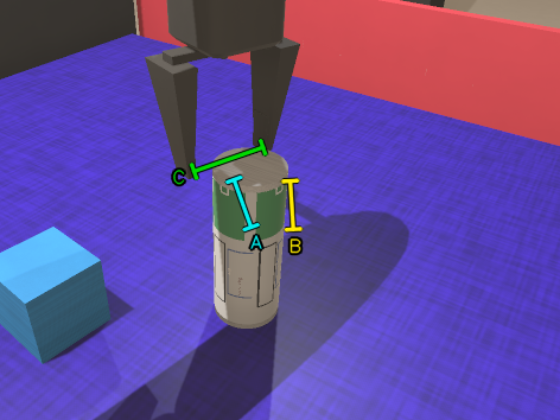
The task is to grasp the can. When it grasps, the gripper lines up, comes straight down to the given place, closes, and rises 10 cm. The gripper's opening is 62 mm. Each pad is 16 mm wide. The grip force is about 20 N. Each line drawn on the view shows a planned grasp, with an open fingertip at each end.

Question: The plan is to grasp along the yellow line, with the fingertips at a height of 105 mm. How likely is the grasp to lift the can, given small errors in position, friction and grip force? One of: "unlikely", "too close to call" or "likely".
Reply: unlikely
